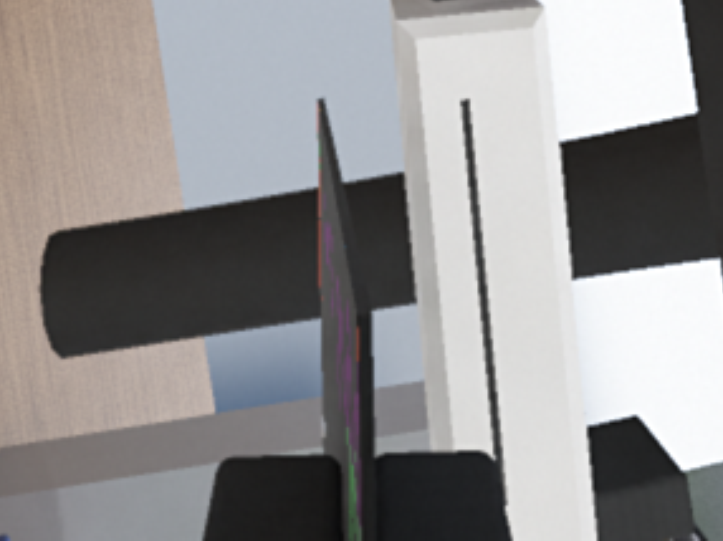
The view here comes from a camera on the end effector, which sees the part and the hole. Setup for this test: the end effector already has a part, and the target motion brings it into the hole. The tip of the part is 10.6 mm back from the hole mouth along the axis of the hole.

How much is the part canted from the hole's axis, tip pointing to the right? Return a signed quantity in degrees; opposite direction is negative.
-3
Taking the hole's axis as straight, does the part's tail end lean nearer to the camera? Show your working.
If it were straight, the part would be seen about 22° from end-on
It's seen about 17° from end-on
Its tail end leans 22 - 17 = 5° nearer to the camera, so its tip points further from the camera
So: Yes
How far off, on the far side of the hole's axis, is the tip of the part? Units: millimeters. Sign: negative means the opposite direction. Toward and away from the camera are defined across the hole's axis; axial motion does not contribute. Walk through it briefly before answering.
Tip at x=324, y=318, hole at x=484, y=302
Gap along the axis ≈ 10.6 mm
Pushed straight in, it lands at x=325, y=285
Its miss has a component of 37.3 px nearer to the camera
Scale that way ≈ 7.51 px/mm
Offset = 37.3 / 7.51 = 5.0 mm
So: -5.0
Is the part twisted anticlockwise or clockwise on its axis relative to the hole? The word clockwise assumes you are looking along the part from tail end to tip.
Clockwise
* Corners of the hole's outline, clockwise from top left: x=460, y=107, x=470, y=106, x=507, y=497, x=497, y=498
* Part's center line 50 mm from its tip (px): x=343, y=511
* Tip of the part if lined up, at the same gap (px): x=493, y=335
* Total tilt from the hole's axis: 6°
